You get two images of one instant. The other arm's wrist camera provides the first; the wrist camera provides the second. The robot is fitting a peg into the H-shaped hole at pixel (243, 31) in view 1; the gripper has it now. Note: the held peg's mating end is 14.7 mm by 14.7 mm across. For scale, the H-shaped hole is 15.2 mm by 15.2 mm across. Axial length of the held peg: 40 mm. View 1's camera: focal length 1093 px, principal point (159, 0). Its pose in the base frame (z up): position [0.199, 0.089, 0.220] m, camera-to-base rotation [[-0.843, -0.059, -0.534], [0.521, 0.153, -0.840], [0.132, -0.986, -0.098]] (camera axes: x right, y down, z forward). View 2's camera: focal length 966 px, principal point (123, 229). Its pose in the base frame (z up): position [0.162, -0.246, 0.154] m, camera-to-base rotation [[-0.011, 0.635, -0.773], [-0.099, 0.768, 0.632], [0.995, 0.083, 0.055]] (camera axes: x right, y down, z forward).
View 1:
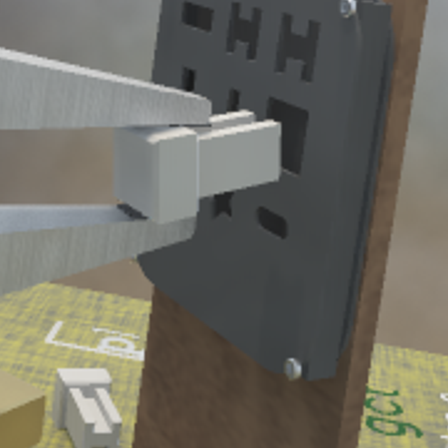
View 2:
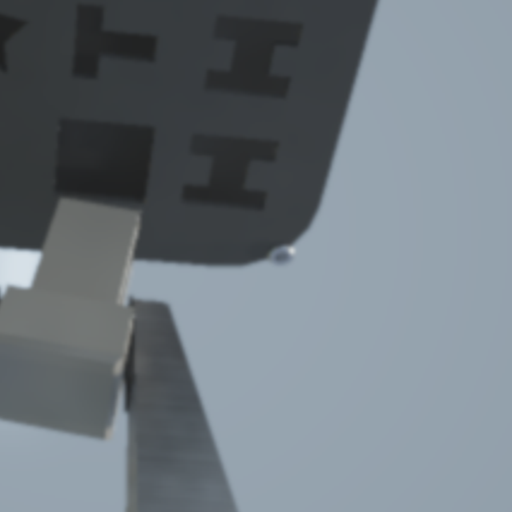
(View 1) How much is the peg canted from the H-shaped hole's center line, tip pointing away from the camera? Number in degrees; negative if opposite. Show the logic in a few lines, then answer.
Tip at (263, 144)
30 mm back along its center line: (166, 163)
If it were straight, that would be at (165, 144)
The difference has a component of 0.3 px nearer to the camera
At about 2.16 px/mm, that's 0.3 / 2.16 = 0.1 mm
Its rear end leans asin(0.1 / 30) = 0° that way
So: 0
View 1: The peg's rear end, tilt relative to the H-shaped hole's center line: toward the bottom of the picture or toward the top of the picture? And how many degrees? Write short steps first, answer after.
Tip at (263, 144)
30 mm back along its center line: (166, 163)
If it were straight, that would be at (165, 144)
The difference has a component of 19.1 px toward the bottom of the picture
At about 4.11 px/mm, that's 19.1 / 4.11 = 4.6 mm
Its rear end leans asin(4.6 / 30) = 9° that way, so its tip points toward the top of the picture
So: 9 deg down
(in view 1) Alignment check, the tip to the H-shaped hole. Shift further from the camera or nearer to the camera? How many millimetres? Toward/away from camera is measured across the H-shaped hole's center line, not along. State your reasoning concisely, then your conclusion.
View 1: tip at (263, 144), H-shaped hole at (243, 31)
View 2: tip at (97, 233), H-shaped hole at (252, 58)
Let g be the gap along the axis, d the offset away from view 1's camera, and s the offset downward in view 1
s ≈ 30.6 mm
In view 1 it looks -6.9 mm out along the axis: 0.81 g + 0.58 d - 0.03 s = -6.9
In view 2 it looks 25.6 mm out along the axis: 0.48 g - 0.86 d - 0.13 s = 25.6
Solving: g = 12.3 mm, d = -27.5 mm
So: 27.5 mm further
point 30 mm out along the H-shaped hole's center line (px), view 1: (154, 26)
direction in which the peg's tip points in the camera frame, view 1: [0.84, -0.09, 0.53]
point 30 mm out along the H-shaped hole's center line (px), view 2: (270, 151)
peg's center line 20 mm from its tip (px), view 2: (76, 306)
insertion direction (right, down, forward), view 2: [0.01, -0.62, 0.78]
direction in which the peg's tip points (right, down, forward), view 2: [0.16, -0.63, 0.76]
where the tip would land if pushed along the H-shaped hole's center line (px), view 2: (99, 194)
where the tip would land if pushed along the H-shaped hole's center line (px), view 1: (301, 143)
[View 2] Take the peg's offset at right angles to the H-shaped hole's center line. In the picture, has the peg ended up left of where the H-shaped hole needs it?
Yes
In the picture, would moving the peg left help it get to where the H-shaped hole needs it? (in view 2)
No
